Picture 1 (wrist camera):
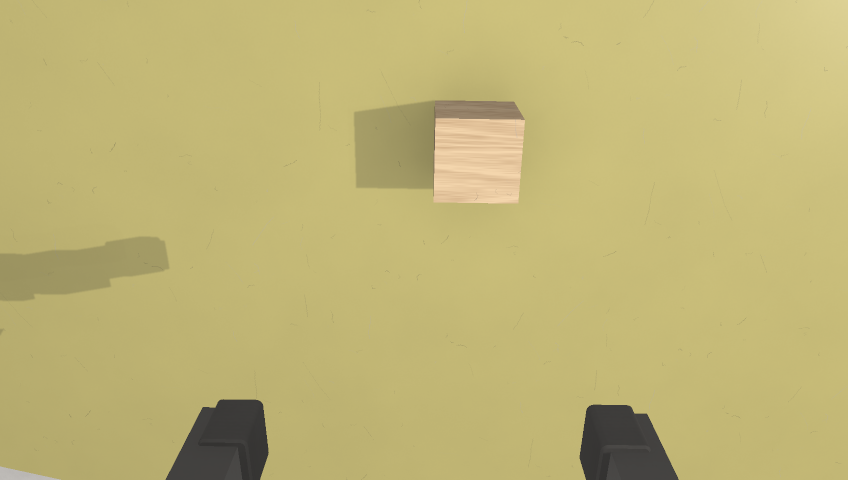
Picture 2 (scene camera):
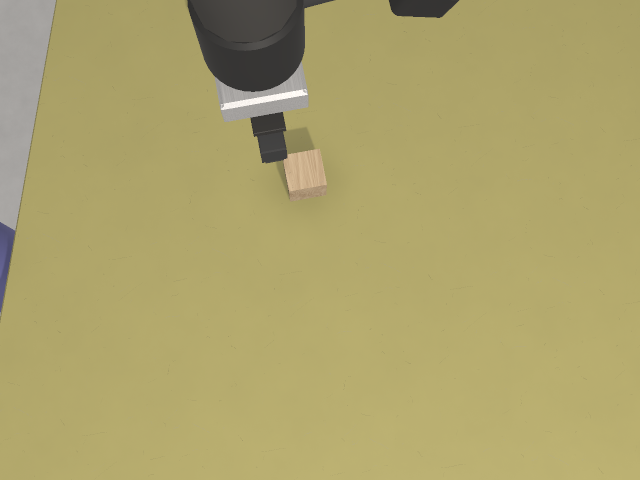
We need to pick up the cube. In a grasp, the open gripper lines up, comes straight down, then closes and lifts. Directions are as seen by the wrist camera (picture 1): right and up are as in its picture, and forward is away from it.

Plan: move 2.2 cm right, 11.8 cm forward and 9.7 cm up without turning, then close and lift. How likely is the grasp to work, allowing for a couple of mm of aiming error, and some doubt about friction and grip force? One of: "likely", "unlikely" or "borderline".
likely

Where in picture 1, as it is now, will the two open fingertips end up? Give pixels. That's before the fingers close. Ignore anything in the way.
(388, 118) and (564, 121)

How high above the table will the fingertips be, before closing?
1.8 cm
